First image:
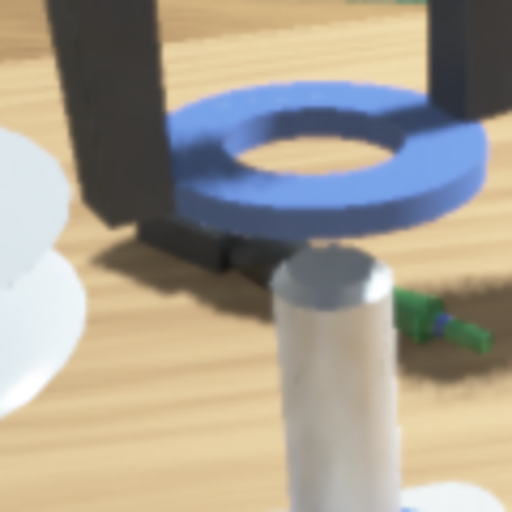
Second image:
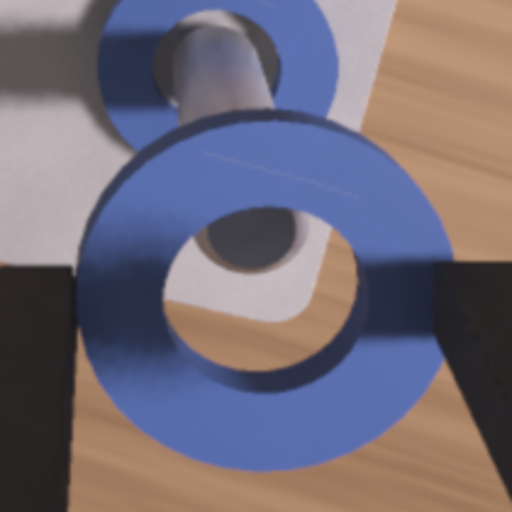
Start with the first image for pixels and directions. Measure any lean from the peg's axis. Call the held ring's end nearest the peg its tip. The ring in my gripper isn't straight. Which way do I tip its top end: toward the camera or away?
Toward the camera.
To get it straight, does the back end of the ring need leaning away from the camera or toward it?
Toward the camera
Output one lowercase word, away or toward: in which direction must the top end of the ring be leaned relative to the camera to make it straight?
toward
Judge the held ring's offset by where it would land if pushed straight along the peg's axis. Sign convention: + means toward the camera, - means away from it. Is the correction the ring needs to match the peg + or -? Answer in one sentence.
The correction is +.
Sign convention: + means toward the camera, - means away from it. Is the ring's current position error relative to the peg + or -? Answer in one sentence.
The error is -.
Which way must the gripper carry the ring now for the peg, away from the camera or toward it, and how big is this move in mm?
Toward the camera, 0.7 mm.
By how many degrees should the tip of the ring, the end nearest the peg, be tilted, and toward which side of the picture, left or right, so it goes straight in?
3.0° to the right
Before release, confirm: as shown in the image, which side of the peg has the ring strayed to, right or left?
Left
